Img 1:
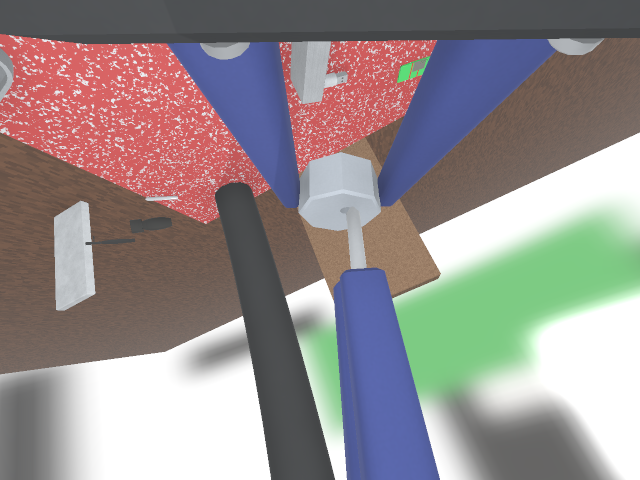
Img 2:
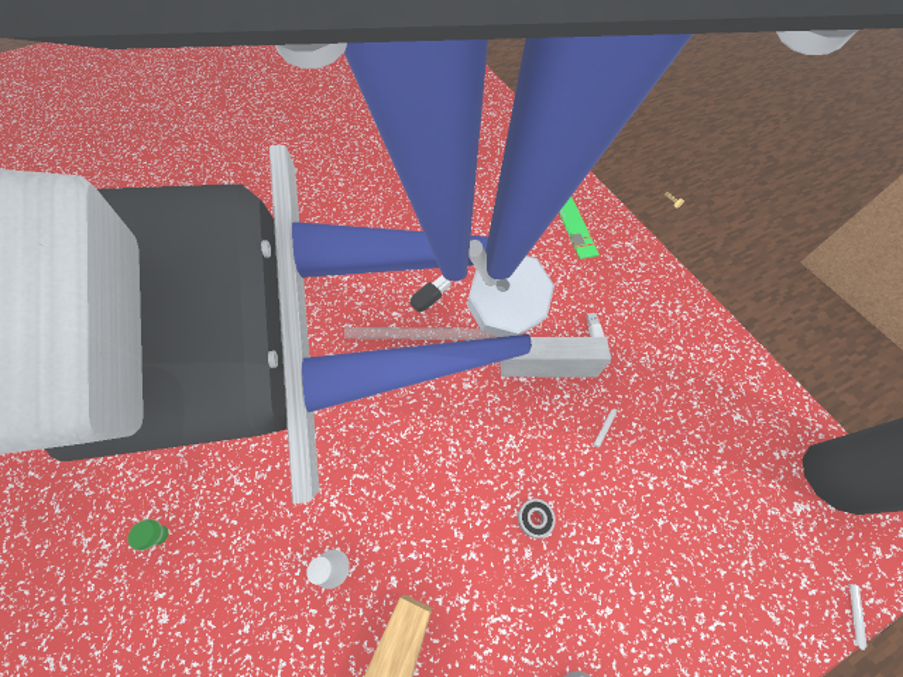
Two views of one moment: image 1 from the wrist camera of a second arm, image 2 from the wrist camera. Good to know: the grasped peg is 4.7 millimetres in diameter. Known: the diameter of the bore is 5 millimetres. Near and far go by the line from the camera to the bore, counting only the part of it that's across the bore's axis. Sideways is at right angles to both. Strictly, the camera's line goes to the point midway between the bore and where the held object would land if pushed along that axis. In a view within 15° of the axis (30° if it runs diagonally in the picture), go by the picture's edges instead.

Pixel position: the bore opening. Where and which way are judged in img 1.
(346, 210)
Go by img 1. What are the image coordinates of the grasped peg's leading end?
(352, 208)
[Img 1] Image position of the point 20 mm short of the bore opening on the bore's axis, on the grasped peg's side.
(350, 262)
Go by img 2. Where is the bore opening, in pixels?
(502, 285)
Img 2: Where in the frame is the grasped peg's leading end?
(491, 281)
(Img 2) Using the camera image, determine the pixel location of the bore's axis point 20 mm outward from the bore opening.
(511, 267)
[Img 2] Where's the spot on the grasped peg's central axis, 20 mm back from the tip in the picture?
(483, 265)
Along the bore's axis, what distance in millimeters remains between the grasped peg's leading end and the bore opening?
1 mm
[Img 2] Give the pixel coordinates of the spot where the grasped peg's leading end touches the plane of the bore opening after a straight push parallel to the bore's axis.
(491, 282)
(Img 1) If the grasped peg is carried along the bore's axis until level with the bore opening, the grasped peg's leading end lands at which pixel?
(352, 205)
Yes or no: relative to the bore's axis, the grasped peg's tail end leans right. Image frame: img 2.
no
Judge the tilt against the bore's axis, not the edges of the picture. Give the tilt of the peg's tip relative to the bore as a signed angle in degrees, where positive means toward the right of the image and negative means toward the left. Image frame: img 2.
+11°
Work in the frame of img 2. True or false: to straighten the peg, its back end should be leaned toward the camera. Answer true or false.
false
